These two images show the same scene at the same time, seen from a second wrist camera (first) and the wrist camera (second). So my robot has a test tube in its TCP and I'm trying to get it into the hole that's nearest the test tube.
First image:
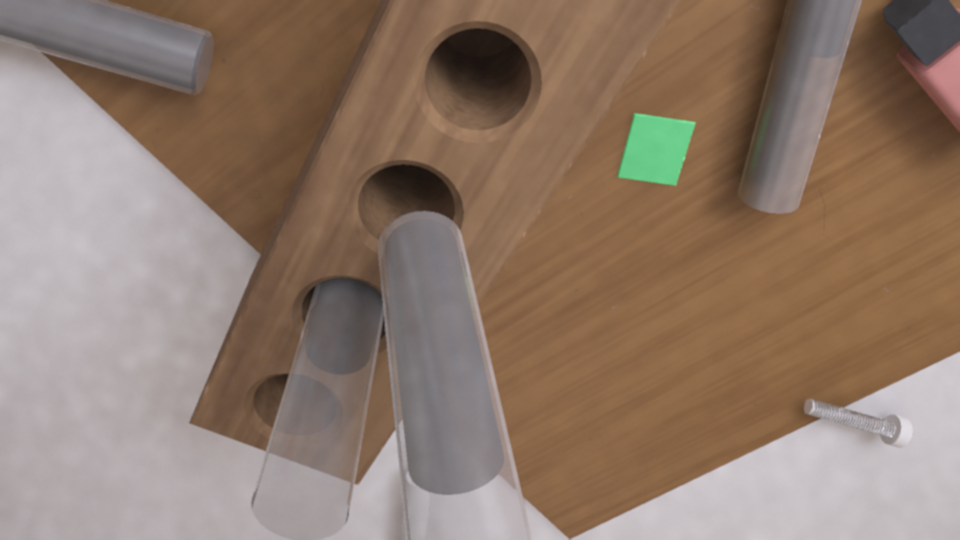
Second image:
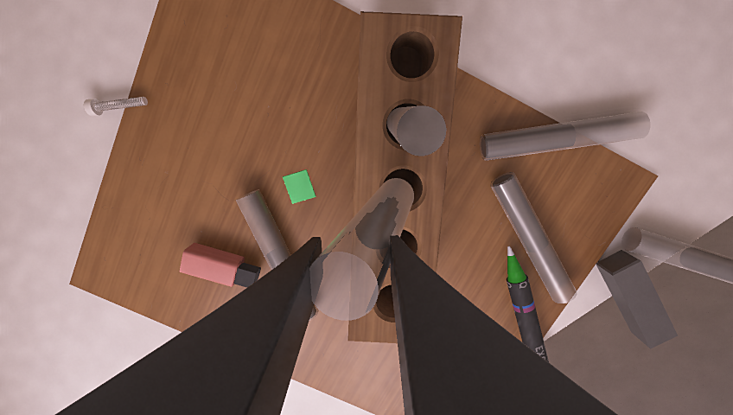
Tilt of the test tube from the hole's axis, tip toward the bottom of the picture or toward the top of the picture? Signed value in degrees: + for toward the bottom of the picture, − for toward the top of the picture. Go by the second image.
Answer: 0
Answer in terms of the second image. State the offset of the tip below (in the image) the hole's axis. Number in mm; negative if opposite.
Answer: 1
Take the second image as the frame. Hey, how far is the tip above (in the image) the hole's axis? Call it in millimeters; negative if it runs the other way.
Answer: -1
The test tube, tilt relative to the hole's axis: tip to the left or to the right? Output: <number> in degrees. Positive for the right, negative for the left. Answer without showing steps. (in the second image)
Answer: 11
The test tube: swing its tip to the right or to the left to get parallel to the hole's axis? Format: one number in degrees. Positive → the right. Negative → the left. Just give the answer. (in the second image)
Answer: -11
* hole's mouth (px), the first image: [405, 212]
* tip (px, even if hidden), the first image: [420, 243]
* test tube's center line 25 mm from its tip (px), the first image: [433, 322]
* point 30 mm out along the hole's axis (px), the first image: [392, 289]
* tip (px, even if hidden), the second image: [396, 195]
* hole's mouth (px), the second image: [402, 189]
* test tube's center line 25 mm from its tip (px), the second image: [389, 207]
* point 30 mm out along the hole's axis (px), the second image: [407, 202]
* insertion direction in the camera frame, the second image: [0.02, -0.25, 0.97]
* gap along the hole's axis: 11 mm
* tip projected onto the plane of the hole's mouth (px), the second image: [395, 190]
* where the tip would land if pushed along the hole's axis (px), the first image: [423, 216]
